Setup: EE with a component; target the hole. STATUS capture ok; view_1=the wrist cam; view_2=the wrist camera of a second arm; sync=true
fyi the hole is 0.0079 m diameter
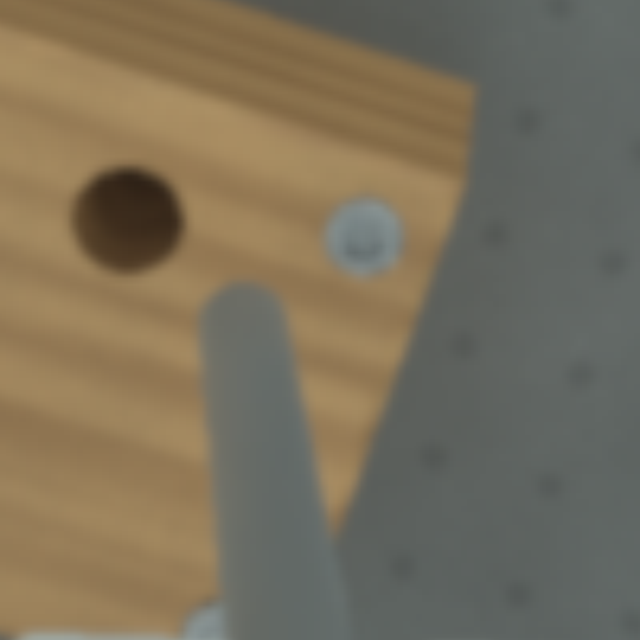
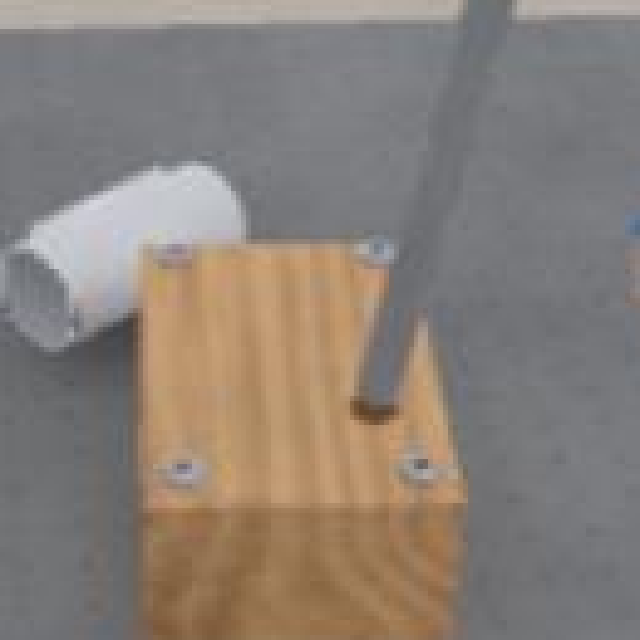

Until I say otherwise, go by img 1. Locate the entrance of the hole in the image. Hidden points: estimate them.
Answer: (127, 220)

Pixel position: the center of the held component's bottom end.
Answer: (242, 325)

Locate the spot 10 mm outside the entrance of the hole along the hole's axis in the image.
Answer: (108, 267)

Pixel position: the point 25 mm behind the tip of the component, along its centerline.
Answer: (255, 414)

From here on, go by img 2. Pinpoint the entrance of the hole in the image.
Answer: (374, 408)

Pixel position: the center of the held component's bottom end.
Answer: (376, 391)

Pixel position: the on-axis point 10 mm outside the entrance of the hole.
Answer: (378, 348)

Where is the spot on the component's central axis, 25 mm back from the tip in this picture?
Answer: (420, 240)

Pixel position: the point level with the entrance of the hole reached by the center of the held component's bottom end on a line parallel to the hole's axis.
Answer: (372, 448)

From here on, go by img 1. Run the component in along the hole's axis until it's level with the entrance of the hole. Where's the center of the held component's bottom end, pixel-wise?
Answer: (255, 279)

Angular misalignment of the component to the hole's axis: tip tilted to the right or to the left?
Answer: left

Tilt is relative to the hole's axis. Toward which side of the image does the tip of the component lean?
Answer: Left

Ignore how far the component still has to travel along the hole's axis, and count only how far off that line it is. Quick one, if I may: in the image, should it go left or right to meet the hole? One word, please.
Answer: left

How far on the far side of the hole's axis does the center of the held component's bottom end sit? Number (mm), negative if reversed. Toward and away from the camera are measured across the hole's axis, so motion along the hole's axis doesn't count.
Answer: 1

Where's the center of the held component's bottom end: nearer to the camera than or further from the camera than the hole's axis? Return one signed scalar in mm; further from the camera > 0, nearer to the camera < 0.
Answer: 1

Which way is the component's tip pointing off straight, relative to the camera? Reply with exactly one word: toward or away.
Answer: away
